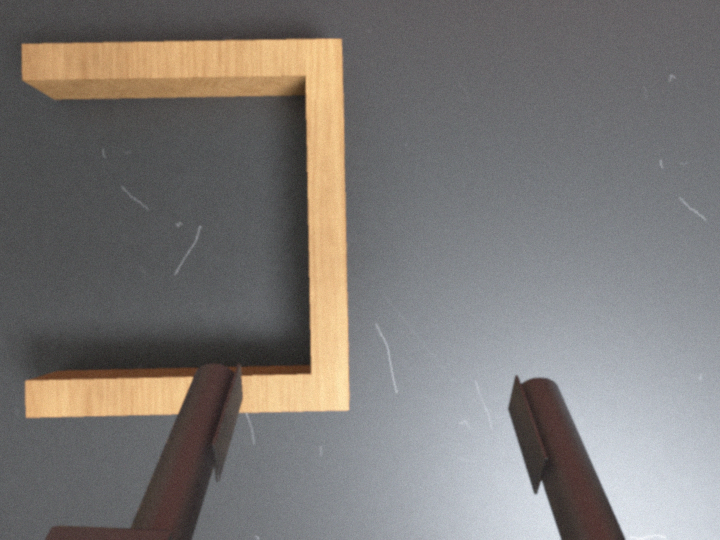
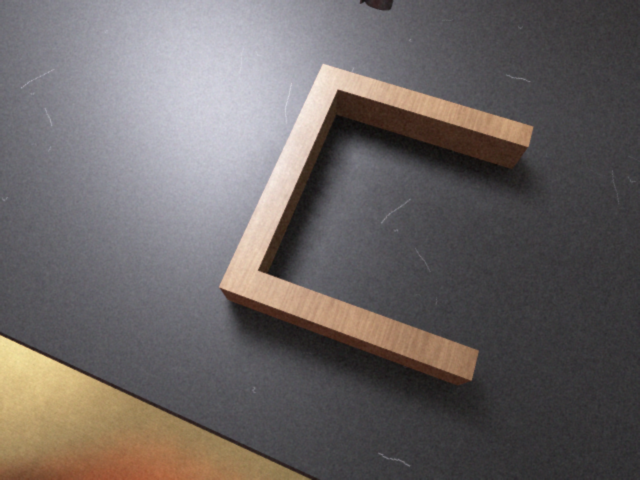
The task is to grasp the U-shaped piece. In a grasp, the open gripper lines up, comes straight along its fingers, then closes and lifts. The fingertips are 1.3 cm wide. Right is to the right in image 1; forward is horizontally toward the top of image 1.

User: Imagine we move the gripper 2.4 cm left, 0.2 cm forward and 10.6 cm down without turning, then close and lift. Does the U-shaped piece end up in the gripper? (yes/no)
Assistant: no
